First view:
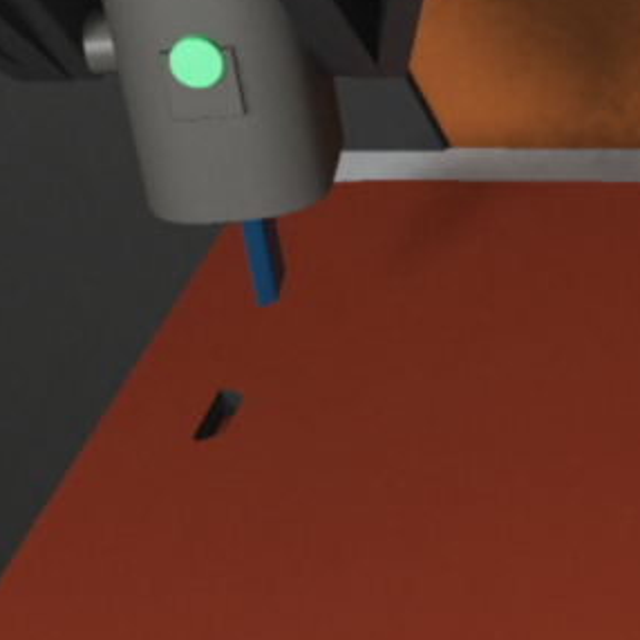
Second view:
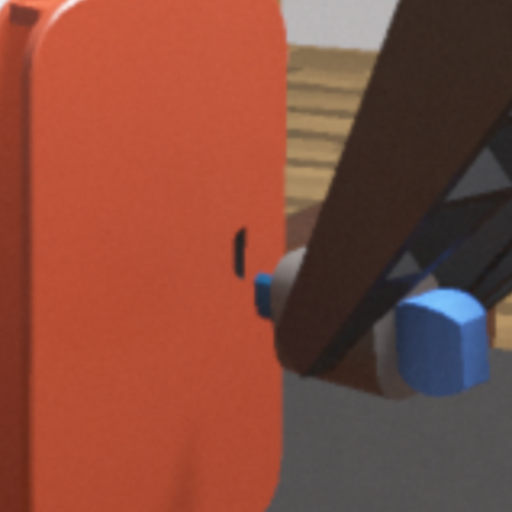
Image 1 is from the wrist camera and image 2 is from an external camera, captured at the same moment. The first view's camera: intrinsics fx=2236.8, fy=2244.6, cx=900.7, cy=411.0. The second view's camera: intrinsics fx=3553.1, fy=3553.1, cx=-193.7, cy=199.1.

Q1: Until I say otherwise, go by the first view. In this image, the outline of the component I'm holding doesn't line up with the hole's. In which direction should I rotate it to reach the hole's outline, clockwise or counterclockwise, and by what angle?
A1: Clockwise, 7°.
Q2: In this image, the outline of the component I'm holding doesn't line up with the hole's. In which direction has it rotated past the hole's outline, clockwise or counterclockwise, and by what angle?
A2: Counterclockwise, 7°.
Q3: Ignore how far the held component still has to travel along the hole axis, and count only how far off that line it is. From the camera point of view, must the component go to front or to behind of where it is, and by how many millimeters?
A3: To front, 2.7 mm
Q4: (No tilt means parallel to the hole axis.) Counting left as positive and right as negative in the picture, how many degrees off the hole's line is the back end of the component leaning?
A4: 2°
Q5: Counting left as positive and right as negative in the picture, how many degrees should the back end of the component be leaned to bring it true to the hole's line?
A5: -2°
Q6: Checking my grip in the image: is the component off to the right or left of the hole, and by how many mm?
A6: Right, 5.4 mm
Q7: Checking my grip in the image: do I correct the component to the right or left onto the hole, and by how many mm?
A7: Left, 5.4 mm
